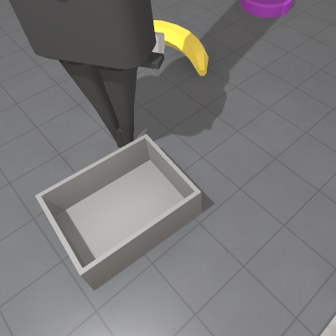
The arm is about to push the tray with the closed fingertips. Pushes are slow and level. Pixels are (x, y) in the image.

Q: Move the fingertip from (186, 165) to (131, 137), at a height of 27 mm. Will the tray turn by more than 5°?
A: Yes.
